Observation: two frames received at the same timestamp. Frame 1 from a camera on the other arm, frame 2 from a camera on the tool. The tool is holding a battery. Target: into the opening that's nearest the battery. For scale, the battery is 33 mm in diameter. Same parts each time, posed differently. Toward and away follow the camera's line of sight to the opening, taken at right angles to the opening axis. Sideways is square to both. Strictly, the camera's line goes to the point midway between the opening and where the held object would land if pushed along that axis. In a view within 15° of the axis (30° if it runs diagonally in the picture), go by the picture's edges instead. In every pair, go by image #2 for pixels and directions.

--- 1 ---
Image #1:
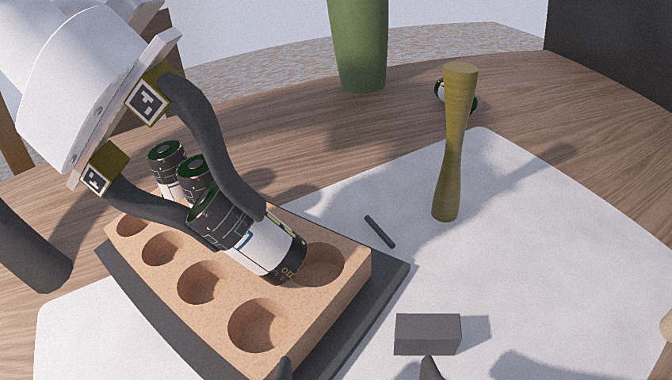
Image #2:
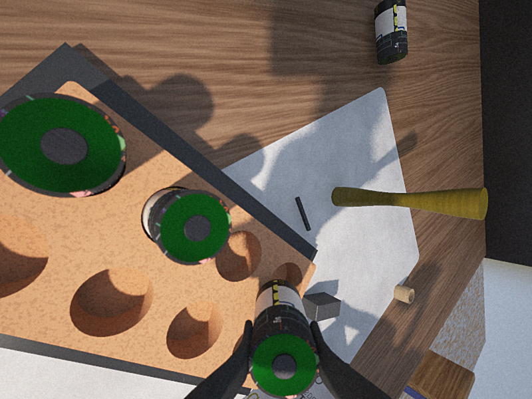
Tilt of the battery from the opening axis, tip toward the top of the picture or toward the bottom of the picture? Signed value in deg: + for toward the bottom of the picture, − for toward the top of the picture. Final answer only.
-19
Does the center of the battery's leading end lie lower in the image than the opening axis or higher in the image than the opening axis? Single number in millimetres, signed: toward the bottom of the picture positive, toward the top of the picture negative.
13
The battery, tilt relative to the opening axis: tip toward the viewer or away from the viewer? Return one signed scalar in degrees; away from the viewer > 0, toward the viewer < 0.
30
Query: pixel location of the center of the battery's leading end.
(278, 301)
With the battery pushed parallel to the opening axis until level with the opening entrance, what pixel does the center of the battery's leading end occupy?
(270, 295)
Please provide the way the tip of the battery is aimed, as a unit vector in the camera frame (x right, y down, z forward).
[0.01, -0.03, 1.00]
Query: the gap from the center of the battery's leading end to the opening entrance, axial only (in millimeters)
10 mm

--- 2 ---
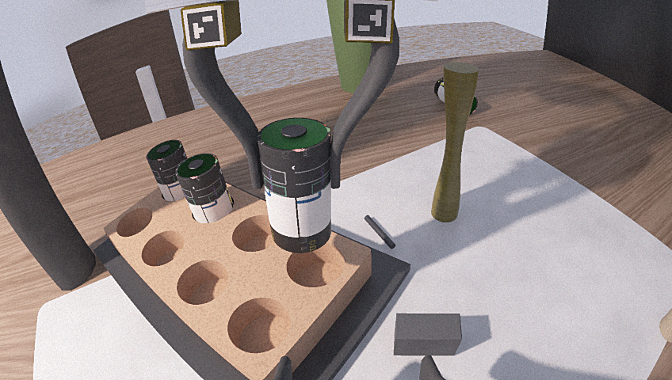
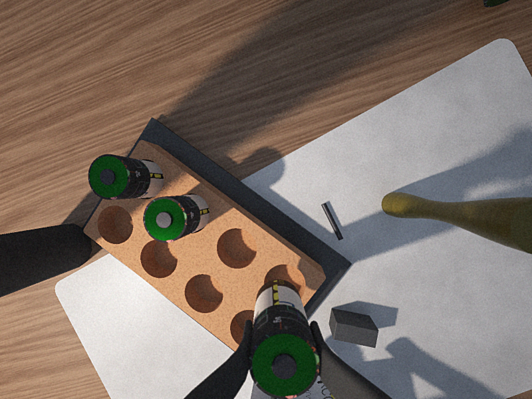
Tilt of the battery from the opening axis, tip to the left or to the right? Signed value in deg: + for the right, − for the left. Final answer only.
-5
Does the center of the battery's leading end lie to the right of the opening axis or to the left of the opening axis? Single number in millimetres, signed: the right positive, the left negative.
-4
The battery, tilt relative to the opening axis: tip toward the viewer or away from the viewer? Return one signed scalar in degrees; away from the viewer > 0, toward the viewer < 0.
1
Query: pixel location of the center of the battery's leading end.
(278, 301)
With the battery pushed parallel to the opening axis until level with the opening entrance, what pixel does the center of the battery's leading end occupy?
(279, 284)
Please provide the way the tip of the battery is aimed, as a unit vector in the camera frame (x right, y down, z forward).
[0.01, -0.03, 1.00]
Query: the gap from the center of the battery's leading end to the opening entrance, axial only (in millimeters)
28 mm

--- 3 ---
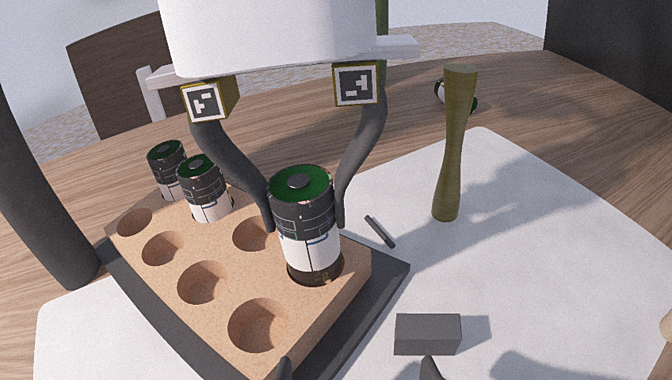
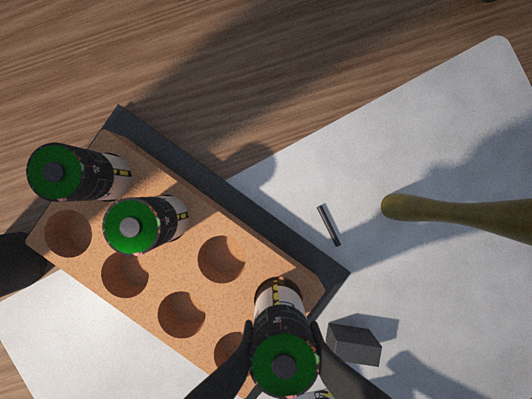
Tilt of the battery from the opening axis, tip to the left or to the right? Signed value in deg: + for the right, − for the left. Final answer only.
0
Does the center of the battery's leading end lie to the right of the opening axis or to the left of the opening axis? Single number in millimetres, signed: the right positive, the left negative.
0
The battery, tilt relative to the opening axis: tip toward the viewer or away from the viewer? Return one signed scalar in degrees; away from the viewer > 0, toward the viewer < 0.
0
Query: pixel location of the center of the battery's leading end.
(278, 301)
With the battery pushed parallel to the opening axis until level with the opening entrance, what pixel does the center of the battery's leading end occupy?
(278, 300)
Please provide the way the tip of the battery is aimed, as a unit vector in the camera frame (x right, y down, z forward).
[0.01, -0.03, 1.00]
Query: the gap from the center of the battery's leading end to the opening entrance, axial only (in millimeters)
1 mm
